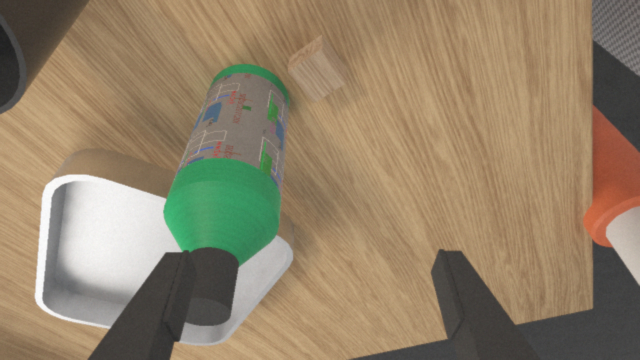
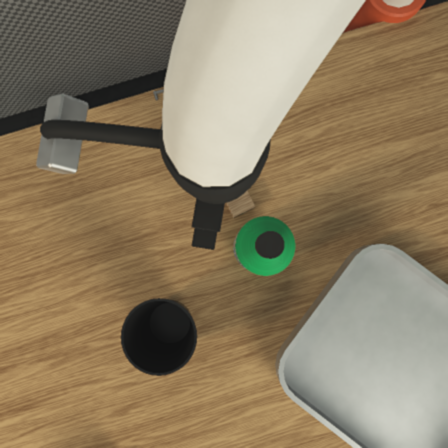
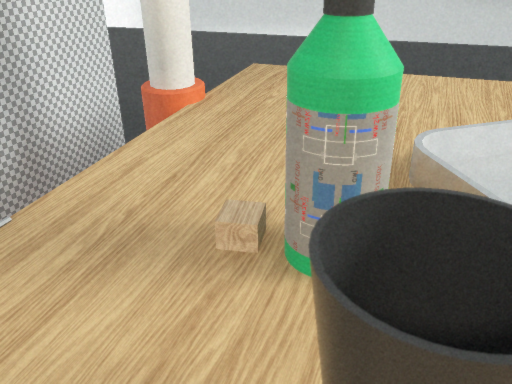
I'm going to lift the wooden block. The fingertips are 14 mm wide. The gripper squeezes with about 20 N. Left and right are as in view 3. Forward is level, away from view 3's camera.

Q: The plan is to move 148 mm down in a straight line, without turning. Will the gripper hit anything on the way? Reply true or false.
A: false
